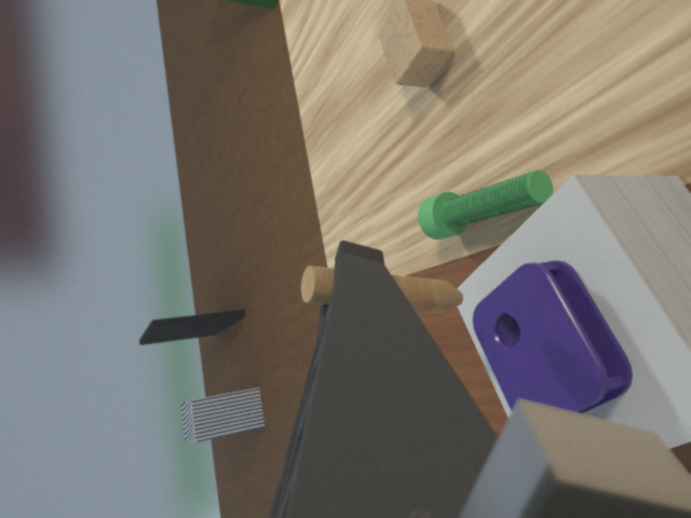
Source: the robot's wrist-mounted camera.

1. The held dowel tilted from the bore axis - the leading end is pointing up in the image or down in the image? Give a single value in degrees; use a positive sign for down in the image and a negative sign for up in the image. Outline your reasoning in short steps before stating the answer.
Leading end at (458, 298)
50 mm back along its center line: (317, 284)
If it were straight, that would be at (319, 316)
The difference has a component of 31.6 px up in the image
At about 3.51 px/mm, that's 31.6 / 3.51 = 9.0 mm
Its back end leans asin(9.0 / 50) = 10° that way, so its leading end points down in the image
So: +10
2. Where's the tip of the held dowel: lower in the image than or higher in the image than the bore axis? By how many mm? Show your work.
Leading end at (458, 298), bore at (506, 330)
Gap along the axis ≈ 19.0 mm
Pushed straight in, it lands at (502, 292)
Its miss has a component of 38.4 px up in the image
Scale that way ≈ 2.95 px/mm
Offset = 38.4 / 2.95 = 13.0 mm
So: Higher, 13.0 mm
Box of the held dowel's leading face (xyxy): [454, 291, 463, 305]
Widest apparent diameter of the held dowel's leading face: 14 px
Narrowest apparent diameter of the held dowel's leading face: 9 px
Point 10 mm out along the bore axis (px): (483, 334)
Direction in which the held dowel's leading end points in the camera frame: [0.90, 0.11, 0.42]
